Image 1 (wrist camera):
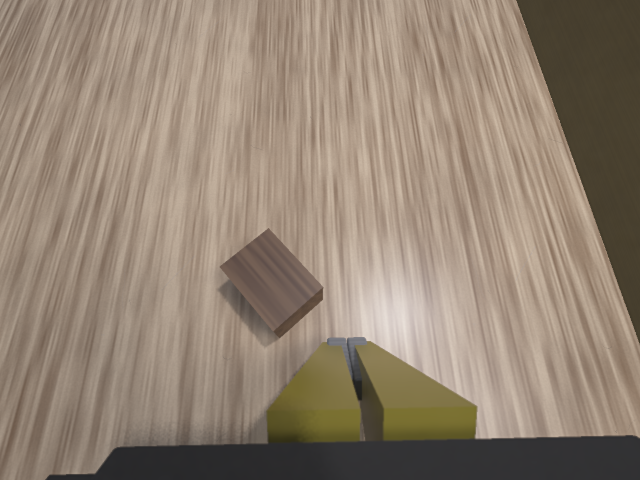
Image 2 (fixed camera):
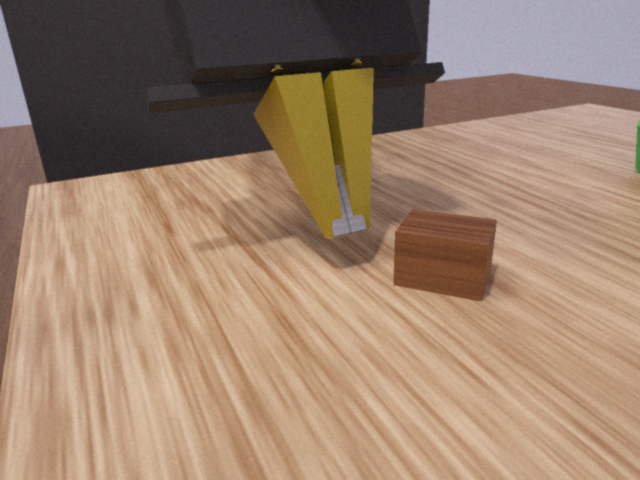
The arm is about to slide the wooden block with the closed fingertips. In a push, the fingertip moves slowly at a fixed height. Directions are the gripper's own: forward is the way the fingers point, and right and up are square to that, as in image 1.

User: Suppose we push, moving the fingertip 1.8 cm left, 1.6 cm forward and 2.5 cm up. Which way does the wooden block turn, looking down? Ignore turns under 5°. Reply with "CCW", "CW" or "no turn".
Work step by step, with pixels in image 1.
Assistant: The push goes from [346, 346] to [299, 271].
In image 1, it goes mostly up.
The center of mass is at [274, 284].
The push's line passes right of the center of mass.
Pushing up, right of the center of mass, turns it counterclockwise.
Answer: CCW

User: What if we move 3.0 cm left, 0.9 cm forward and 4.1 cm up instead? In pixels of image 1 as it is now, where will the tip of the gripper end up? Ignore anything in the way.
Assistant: [265, 235]
